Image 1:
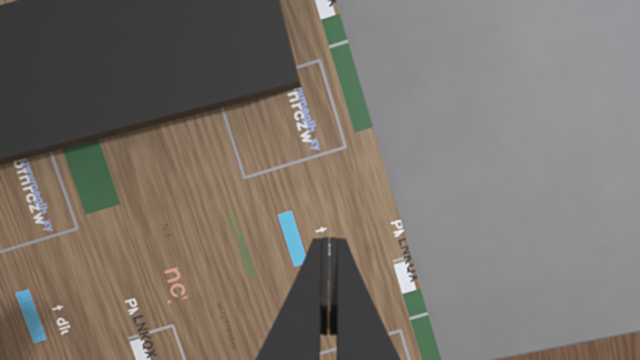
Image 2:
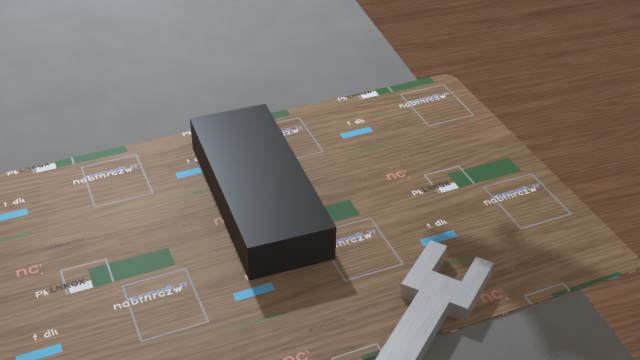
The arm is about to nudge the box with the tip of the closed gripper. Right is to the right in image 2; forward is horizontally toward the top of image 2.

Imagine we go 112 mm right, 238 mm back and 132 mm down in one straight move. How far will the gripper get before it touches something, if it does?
All the way
